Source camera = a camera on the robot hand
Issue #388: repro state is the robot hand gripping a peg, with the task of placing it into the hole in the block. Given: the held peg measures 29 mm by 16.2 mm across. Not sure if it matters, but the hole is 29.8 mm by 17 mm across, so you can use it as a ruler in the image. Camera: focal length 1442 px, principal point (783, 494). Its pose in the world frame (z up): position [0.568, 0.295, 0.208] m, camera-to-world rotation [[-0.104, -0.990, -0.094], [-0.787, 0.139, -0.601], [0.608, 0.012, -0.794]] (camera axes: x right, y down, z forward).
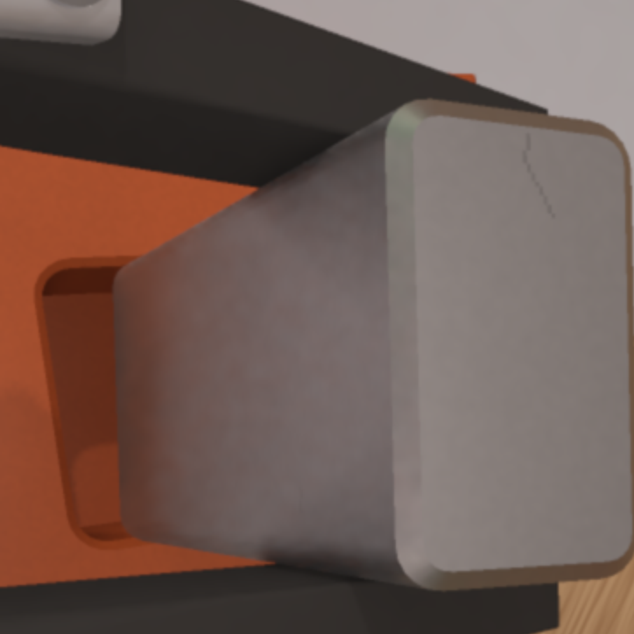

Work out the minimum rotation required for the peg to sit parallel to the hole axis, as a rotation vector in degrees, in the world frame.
[2, 0, 0]
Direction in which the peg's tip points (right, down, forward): [-0.58, -0.01, 0.82]
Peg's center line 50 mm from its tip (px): (355, 376)
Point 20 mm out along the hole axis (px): (196, 392)
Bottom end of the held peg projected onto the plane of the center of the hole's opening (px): (172, 406)
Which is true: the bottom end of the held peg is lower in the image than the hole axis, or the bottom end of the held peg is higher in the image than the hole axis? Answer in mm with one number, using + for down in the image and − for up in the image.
0.5
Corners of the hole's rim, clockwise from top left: (39, 268), (204, 261), (241, 522), (81, 546)
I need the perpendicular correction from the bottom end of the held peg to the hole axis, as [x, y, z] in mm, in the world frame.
[0.9, 2.9, 0.0]
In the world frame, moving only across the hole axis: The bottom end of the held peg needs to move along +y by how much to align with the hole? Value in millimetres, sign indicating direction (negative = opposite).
2.9
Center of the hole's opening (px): (144, 400)
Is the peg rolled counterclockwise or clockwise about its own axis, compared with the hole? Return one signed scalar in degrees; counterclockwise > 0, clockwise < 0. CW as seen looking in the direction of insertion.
-6.2
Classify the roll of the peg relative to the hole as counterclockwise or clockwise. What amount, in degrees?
Clockwise, 6.2 degrees
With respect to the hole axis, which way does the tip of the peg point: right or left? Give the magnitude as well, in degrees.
Right, 2.1 degrees
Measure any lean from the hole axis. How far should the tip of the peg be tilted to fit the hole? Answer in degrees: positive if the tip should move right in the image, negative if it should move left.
-2.1°
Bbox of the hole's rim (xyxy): [39, 261, 241, 546]
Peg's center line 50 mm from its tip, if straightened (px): (378, 378)
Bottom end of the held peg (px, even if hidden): (196, 402)
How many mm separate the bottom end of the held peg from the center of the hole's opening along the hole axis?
Unclear from nearly end-on: probably 2 to 21 mm. A side view would help.
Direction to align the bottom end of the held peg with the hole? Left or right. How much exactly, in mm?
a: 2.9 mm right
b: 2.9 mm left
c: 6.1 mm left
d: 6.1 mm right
b
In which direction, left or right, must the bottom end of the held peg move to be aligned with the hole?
Left
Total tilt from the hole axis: 2.1 degrees
